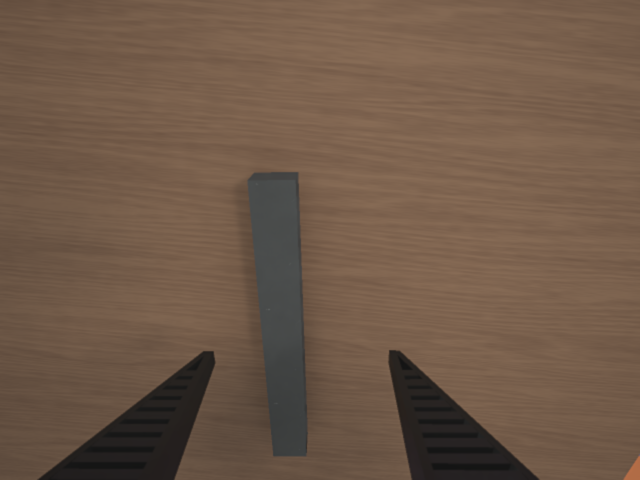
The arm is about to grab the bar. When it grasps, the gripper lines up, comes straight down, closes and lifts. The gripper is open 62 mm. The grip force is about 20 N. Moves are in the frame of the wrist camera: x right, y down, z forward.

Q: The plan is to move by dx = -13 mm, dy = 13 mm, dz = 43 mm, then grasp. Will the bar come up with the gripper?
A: No.
